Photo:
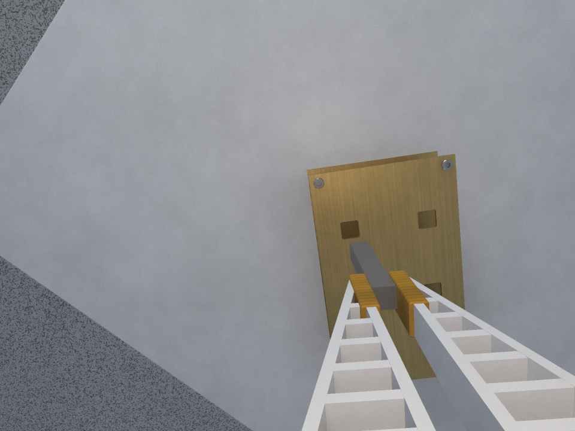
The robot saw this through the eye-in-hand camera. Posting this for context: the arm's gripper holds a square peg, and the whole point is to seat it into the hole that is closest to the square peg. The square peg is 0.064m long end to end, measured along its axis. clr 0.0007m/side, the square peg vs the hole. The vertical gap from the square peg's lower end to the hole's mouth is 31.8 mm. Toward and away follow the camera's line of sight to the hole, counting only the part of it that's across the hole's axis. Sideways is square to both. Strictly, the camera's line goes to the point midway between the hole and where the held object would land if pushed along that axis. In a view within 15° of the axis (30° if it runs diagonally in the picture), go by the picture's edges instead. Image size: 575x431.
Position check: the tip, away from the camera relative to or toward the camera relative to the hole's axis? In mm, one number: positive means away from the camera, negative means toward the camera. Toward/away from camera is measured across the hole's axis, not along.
3.7
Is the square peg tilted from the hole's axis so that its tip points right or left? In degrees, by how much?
0°
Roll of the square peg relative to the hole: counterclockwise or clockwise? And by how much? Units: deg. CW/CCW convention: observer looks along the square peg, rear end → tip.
3° clockwise
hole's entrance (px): [350, 229]
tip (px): [359, 250]
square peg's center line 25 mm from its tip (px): [367, 265]
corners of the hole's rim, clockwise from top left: [340, 222], [358, 220], [360, 237], [342, 239]
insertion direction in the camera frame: [0.02, -0.21, 0.98]
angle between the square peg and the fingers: 0°
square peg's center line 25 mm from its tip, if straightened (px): [367, 265]
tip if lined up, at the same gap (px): [357, 244]
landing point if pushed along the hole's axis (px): [351, 235]
